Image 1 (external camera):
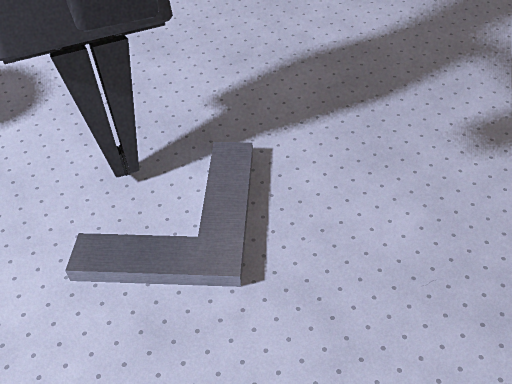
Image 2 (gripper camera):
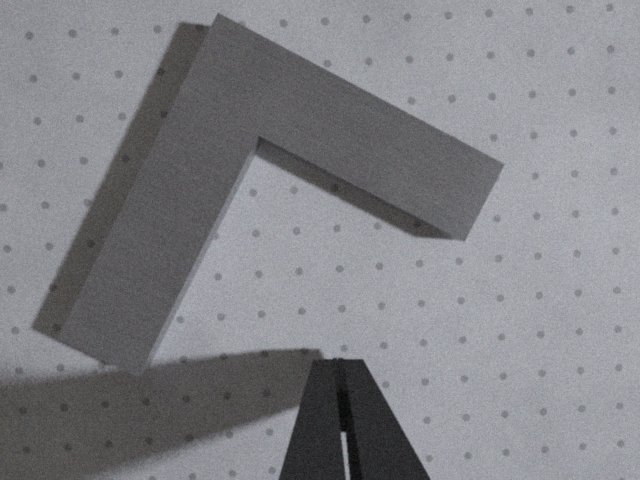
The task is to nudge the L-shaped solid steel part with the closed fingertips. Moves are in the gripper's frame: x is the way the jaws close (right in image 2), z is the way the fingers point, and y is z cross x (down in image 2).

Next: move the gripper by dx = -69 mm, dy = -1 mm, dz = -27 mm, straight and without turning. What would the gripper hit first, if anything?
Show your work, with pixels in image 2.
Path of the gripper's tip: (337, 376) to (83, 441)
Height above the table: 6 mm to 32 mm
Nothing is in the way.
Answer: Nothing

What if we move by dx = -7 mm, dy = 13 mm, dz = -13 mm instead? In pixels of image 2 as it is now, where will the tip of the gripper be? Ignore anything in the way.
(316, 438)

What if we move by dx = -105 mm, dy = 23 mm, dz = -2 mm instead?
(22, 440)

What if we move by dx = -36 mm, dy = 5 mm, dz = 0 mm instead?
(226, 391)

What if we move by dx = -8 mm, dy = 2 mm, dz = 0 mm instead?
(312, 382)
